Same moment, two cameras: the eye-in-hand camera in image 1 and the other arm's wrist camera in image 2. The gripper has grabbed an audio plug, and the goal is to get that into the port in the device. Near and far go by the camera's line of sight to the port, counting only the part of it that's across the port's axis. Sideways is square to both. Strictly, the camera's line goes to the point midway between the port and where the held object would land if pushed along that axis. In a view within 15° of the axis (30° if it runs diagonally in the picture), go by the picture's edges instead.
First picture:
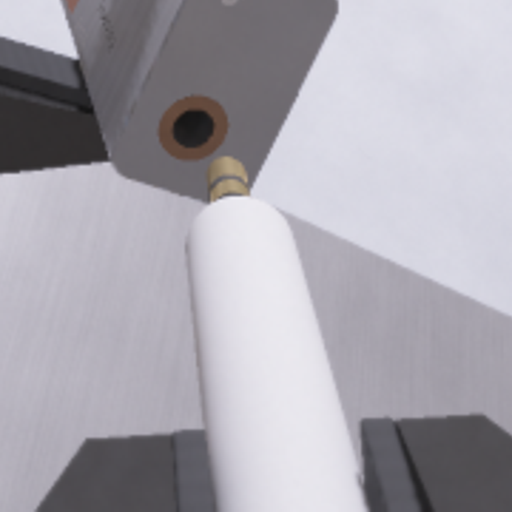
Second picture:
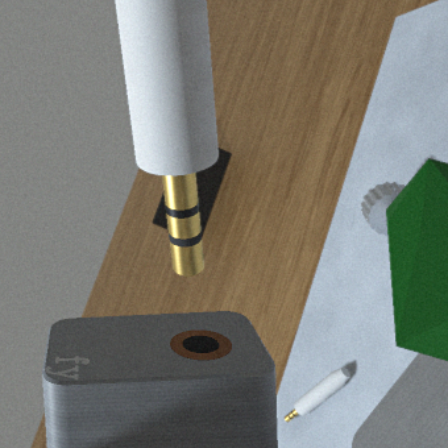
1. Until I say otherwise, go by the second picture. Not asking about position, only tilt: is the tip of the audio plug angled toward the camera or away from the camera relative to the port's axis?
away
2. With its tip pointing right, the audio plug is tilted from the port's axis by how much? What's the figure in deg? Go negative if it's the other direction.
3
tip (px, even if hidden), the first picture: [225, 174]
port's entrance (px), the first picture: [193, 128]
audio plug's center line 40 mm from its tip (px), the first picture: [281, 467]
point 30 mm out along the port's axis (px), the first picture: [294, 358]
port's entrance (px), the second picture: [200, 344]
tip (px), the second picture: [188, 270]
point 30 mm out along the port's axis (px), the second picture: [189, 77]
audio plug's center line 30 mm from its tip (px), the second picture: [160, 4]
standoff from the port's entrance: 8.5 mm
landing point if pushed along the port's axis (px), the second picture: [191, 342]
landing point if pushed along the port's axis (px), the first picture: [201, 121]
